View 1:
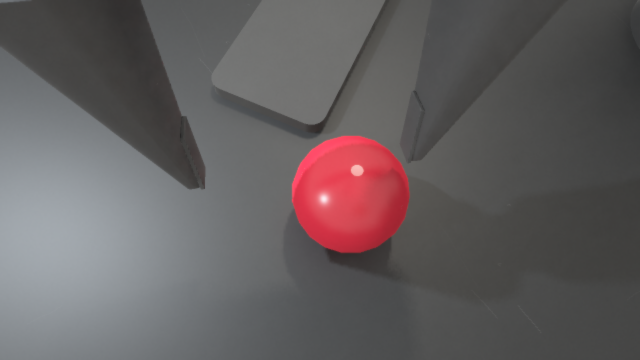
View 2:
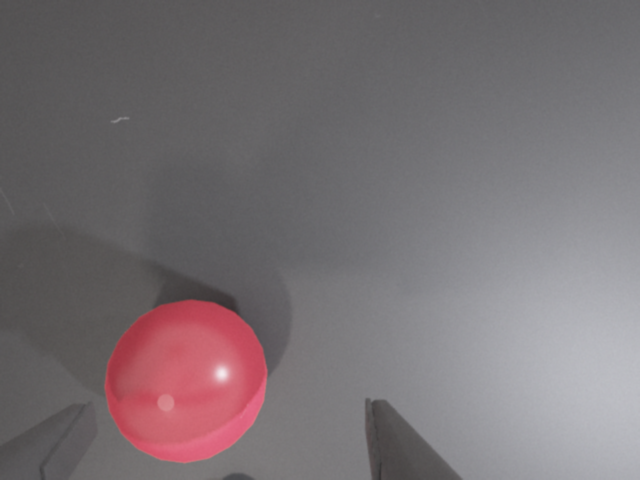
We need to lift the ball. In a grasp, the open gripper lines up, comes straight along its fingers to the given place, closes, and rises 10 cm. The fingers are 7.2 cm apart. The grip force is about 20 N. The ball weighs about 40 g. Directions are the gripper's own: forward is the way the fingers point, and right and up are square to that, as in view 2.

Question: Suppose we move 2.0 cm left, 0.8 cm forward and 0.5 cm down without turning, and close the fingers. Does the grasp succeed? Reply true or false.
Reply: false
